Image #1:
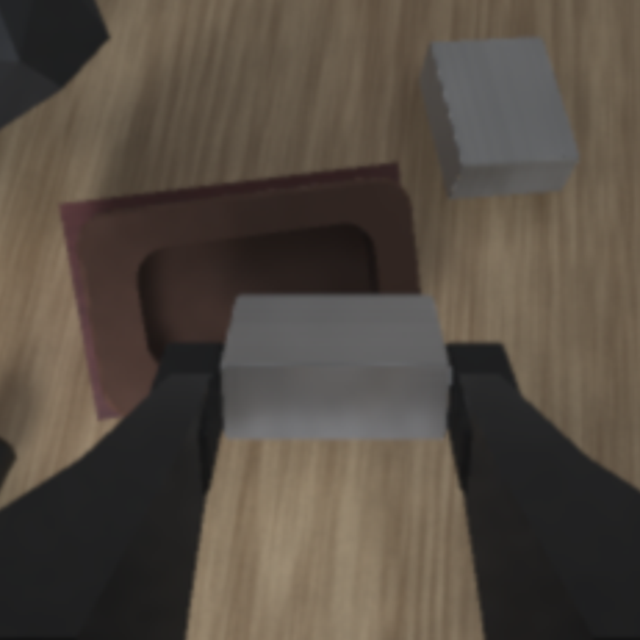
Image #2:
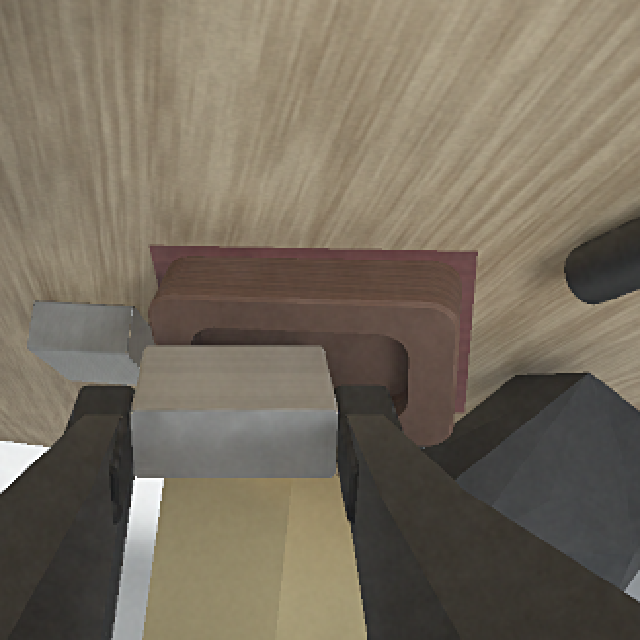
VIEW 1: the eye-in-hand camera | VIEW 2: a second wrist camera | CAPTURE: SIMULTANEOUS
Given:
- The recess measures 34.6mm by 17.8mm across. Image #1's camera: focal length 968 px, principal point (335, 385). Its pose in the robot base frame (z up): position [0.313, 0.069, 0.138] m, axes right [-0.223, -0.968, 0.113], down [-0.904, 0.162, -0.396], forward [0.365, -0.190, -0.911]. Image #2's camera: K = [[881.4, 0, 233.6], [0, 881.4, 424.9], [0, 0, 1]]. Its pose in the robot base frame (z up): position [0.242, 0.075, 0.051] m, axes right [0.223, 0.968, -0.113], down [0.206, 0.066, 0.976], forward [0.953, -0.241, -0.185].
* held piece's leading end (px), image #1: (335, 329)
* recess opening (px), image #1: (263, 297)
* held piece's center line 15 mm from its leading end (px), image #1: (335, 379)
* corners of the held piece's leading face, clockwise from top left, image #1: (235, 294), (434, 294), (431, 362), (239, 362)
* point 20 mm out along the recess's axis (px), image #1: (287, 313)
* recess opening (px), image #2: (298, 374)
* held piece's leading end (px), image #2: (234, 377)
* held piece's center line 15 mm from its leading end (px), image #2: (234, 423)
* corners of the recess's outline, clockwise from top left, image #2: (186, 326), (408, 335), (407, 422), (202, 409)
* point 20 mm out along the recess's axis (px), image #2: (275, 464)
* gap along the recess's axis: 7 mm
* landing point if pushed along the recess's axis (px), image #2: (244, 348)
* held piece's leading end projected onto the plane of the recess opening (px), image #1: (324, 322)
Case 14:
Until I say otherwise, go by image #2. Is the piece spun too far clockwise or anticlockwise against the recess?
clockwise
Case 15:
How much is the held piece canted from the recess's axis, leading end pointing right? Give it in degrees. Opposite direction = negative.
-9
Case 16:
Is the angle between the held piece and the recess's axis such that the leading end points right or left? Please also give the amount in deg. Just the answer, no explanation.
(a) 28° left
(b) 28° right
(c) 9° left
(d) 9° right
c
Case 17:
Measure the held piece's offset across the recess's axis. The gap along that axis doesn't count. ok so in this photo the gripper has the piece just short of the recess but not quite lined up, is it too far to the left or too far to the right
too far to the left
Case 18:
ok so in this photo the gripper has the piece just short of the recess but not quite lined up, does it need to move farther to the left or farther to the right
farther to the right
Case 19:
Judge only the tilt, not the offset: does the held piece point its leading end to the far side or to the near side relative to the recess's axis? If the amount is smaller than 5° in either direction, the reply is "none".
far side
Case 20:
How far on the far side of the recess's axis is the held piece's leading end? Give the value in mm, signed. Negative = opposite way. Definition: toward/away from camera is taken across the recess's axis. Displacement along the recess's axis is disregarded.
-2
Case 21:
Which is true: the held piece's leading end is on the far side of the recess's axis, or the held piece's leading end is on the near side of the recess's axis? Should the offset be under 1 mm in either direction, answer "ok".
near side
